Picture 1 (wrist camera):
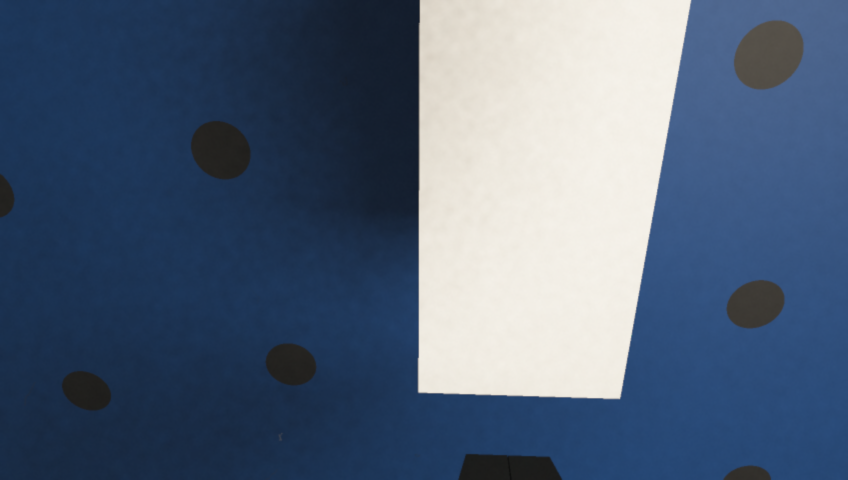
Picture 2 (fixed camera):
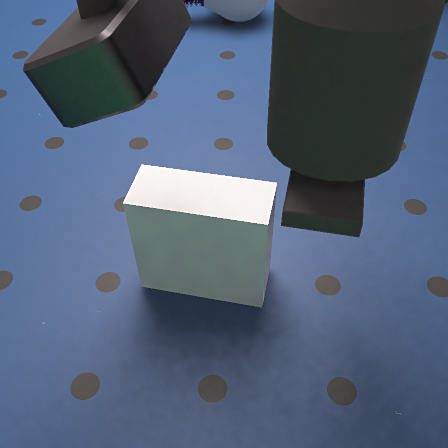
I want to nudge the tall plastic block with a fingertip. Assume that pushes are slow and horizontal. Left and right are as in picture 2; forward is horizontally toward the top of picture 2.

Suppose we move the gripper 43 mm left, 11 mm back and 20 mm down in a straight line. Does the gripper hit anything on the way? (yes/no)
yes
